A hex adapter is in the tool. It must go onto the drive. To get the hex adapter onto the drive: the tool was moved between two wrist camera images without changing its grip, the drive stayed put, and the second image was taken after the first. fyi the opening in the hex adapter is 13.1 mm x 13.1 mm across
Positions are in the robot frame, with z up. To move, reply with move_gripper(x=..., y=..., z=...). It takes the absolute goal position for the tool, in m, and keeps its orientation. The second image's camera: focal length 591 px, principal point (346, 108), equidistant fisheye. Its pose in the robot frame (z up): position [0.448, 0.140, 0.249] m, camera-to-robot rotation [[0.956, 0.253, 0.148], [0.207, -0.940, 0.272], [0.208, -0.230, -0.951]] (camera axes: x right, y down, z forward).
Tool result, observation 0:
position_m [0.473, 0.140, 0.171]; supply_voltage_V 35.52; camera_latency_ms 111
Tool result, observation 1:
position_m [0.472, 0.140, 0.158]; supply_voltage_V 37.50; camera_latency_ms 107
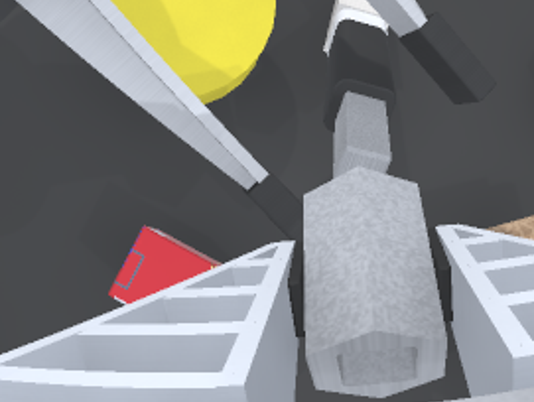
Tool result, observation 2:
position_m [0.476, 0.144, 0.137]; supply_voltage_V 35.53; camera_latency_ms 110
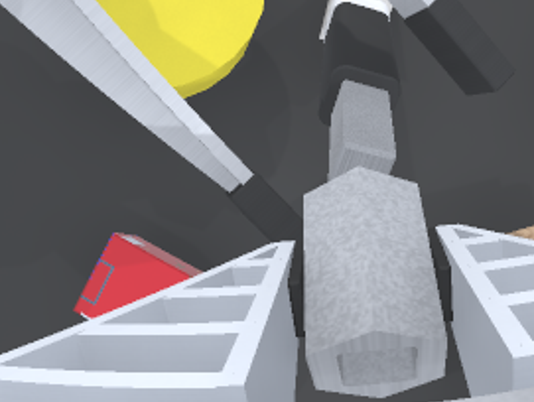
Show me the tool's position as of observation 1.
[0.472, 0.140, 0.158]
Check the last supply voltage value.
35.53 V
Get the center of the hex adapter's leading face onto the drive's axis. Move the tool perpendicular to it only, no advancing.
move_gripper(x=0.476, y=0.144, z=0.137)
